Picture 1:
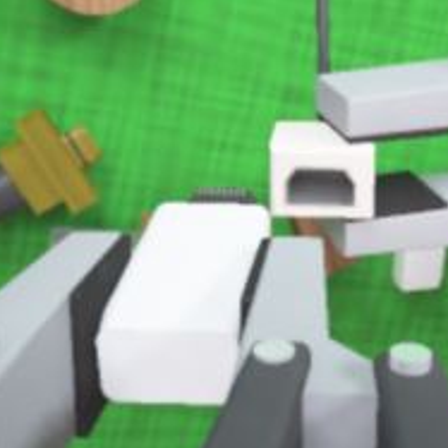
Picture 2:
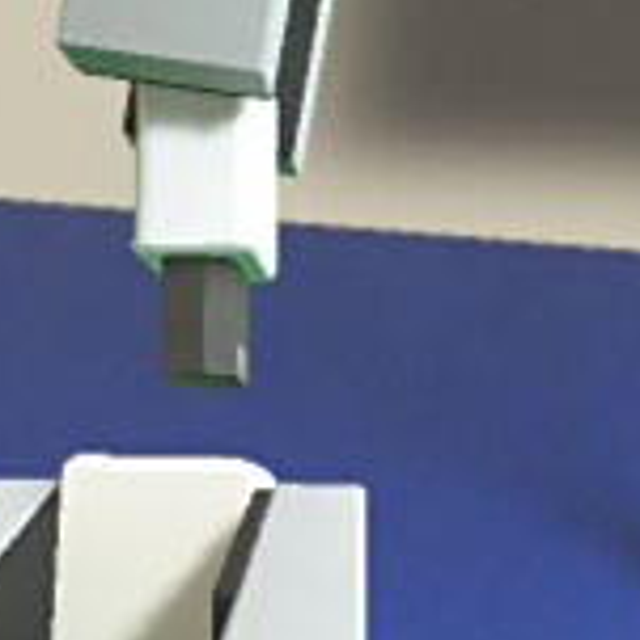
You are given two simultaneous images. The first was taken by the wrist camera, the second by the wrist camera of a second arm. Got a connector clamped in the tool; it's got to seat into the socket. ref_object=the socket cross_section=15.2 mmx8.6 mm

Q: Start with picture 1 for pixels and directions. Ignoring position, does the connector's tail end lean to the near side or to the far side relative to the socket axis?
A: Far side

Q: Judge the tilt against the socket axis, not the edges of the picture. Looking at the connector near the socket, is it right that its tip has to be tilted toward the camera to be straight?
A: No
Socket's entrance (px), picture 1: (320, 187)
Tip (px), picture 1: (224, 204)
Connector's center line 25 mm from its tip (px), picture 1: (203, 265)
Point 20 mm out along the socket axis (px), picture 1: (316, 226)
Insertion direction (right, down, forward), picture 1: [0.02, -0.33, 0.94]
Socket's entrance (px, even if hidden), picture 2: (172, 464)
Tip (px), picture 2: (206, 382)
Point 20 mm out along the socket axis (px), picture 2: (181, 271)
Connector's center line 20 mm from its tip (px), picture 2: (208, 216)
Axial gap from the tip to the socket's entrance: 10.6 mm
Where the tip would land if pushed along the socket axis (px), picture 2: (202, 474)
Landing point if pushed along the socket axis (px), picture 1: (231, 185)
